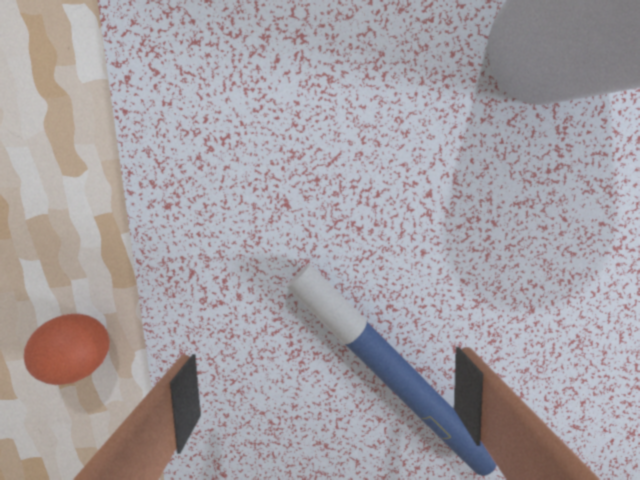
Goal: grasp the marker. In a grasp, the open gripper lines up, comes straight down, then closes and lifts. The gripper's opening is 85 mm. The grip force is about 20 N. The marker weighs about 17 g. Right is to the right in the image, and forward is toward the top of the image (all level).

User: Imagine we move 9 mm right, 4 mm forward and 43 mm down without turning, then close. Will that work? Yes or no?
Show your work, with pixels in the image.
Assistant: Open fingertips: (252, 323) and (436, 318)
Their height above the table: 18 mm
Way in: clear.
Between the pads: nothing. They close 2 mm short of it.
Answer: No

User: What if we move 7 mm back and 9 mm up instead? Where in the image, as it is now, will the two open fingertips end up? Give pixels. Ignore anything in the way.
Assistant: (189, 423) and (464, 416)

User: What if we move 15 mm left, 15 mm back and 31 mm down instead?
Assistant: (192, 375) and (387, 369)

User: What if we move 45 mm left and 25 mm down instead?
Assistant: (111, 349) and (318, 343)

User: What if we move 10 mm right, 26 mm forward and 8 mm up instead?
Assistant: (216, 320) and (503, 312)

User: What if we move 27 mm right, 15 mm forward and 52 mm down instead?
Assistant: (292, 293) and (467, 288)

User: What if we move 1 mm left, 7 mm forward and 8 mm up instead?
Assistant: (185, 378) and (463, 370)

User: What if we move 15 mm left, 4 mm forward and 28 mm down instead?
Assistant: (188, 336) and (392, 331)
